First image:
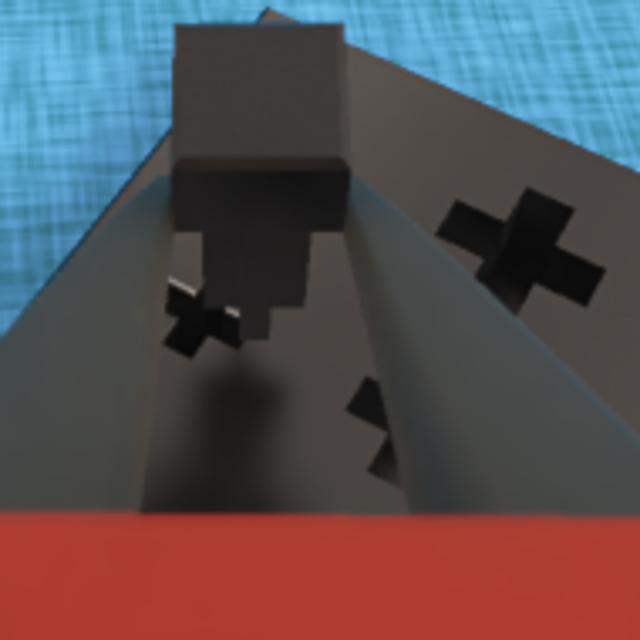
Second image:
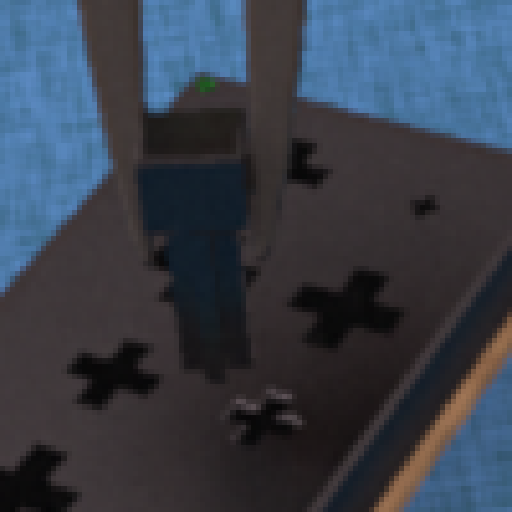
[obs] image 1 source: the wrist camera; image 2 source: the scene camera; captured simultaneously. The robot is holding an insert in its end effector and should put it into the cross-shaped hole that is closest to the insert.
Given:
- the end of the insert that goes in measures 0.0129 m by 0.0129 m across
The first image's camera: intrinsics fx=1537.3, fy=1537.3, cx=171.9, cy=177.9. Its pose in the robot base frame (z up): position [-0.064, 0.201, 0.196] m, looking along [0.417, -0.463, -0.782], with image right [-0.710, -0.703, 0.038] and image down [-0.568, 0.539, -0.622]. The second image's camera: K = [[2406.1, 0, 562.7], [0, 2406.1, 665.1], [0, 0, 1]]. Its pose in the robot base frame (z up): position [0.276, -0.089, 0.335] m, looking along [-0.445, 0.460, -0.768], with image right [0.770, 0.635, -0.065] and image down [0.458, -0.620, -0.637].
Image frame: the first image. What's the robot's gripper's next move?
Swing the insert's tail end 3° right and 9° farther from the camera, pivoting on its tip. Roll it 30° clockwise, as seen from its tail end. Move the insert 0.0067 m left and 0.0035 m farther from the camera. Then push it straight in.
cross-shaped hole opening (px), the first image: (201, 312)
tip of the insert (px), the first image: (254, 295)
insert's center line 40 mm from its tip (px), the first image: (258, 132)
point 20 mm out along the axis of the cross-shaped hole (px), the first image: (209, 225)
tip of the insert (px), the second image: (218, 365)
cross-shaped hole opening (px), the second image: (261, 419)
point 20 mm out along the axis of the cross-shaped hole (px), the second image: (243, 340)
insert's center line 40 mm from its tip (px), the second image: (195, 175)
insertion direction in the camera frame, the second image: [0.07, 0.64, 0.77]
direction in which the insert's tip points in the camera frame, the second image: [0.01, 0.75, 0.66]
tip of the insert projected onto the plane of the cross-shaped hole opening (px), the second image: (228, 407)
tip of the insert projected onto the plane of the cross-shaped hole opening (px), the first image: (247, 340)
